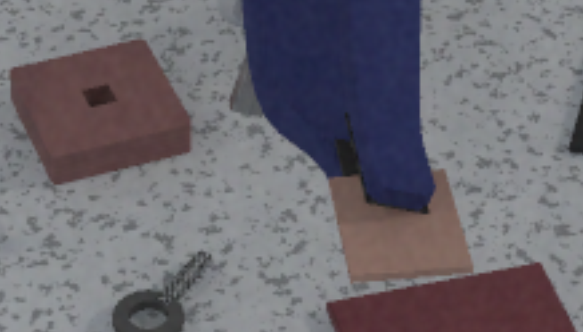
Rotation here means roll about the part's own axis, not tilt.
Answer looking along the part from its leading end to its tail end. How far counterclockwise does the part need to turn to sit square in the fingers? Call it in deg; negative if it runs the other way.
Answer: -18

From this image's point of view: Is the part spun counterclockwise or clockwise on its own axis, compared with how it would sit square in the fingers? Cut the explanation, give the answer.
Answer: counterclockwise

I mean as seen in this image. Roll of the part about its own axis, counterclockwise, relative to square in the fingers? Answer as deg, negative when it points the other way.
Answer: 18
